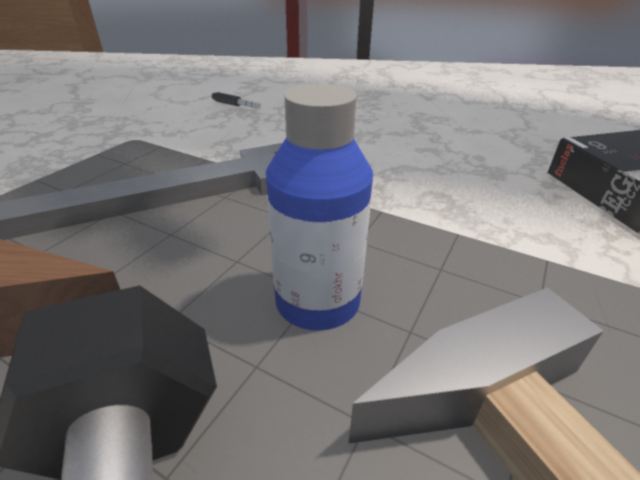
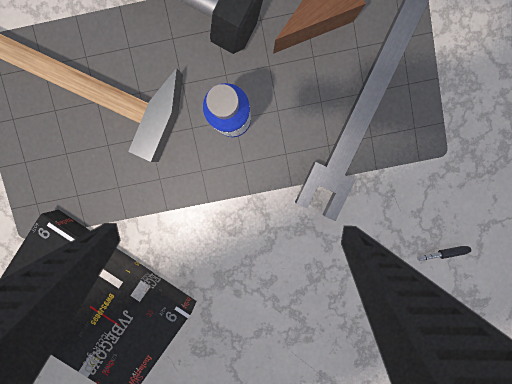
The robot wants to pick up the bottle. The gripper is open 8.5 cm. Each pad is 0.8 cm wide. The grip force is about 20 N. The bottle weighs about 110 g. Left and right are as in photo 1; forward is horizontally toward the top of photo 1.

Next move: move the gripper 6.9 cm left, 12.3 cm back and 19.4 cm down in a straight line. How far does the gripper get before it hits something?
All the way
